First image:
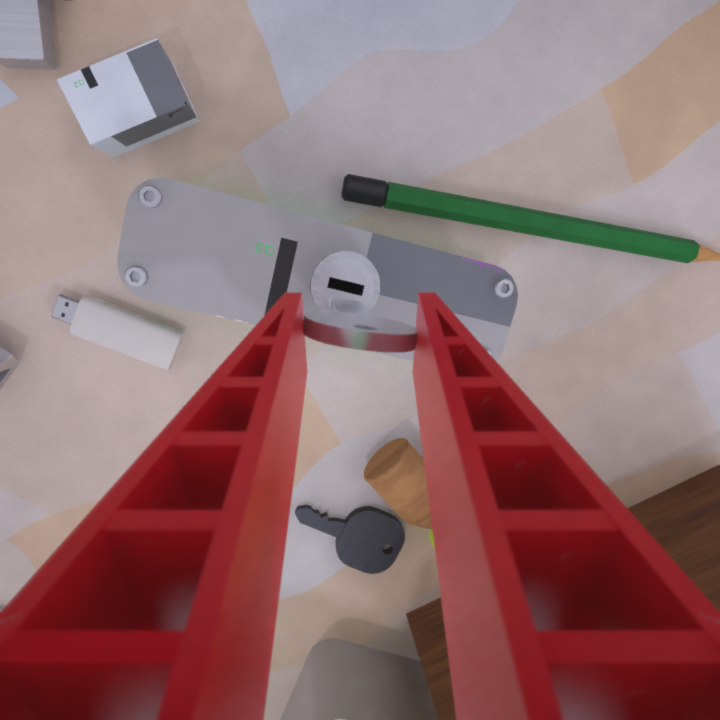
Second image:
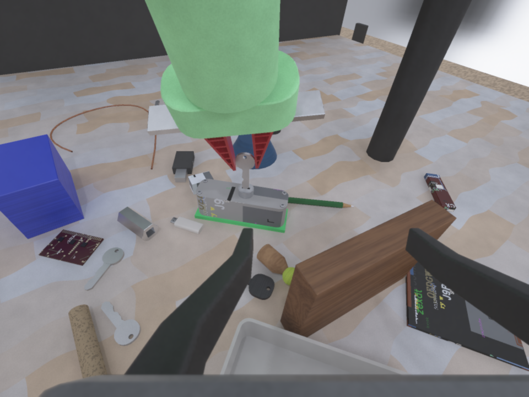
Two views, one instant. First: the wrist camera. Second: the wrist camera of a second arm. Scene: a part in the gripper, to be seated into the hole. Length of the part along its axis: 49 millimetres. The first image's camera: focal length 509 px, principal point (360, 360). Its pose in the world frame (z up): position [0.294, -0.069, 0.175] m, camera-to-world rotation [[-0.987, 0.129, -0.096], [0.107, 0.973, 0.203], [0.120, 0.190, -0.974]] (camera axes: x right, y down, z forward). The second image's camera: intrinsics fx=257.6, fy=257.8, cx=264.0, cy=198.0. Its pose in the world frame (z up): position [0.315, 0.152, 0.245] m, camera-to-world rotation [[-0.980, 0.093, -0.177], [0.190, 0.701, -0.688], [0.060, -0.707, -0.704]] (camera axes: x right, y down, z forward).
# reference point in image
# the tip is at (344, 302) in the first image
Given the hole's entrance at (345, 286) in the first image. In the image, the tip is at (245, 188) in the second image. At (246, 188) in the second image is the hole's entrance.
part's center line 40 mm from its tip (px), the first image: (360, 331)
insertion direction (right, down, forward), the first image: [-0.12, -0.19, 0.97]
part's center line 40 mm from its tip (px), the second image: (245, 160)
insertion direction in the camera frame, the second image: [-0.06, 0.71, 0.70]
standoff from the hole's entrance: 2.9 mm
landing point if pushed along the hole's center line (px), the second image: (245, 190)
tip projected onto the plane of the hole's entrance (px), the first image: (343, 301)
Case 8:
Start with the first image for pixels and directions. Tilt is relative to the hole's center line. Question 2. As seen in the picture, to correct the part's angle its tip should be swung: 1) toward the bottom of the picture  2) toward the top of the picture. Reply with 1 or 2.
1
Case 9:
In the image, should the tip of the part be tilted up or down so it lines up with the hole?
down
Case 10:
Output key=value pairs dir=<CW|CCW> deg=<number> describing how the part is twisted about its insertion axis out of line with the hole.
dir=CCW deg=6
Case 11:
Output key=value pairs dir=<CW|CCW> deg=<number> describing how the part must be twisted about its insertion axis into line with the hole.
dir=CW deg=6
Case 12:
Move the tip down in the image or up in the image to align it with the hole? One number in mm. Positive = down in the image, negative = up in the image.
-3.8
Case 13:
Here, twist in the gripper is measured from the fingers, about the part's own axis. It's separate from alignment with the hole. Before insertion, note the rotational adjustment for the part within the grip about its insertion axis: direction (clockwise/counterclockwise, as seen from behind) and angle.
Counterclockwise, 8°
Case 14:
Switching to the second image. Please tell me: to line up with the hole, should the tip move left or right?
right
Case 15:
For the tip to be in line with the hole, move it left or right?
right
